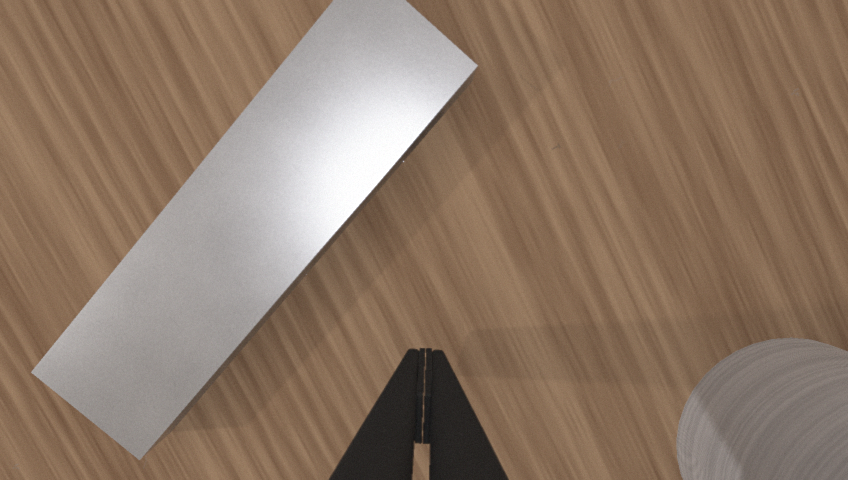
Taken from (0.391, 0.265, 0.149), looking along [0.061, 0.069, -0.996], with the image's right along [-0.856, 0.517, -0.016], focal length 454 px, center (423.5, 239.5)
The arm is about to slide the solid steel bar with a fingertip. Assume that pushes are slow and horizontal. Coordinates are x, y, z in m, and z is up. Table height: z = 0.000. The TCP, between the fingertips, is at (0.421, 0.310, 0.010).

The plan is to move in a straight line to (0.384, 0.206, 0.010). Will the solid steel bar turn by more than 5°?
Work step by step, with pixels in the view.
The push goes from (424, 369) to (350, 11).
In the view, it goes mostly up.
The center of mass is at (256, 223).
The push's line passes right of the center of mass.
Pushing up, right of the center of mass, turns it counterclockwise.
Answer: Yes.

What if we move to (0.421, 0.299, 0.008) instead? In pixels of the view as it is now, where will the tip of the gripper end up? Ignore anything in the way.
(406, 337)

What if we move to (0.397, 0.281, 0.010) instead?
(444, 252)

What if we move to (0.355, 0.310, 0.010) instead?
(610, 261)

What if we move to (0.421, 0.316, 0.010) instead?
(434, 385)

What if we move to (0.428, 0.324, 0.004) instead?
(427, 409)
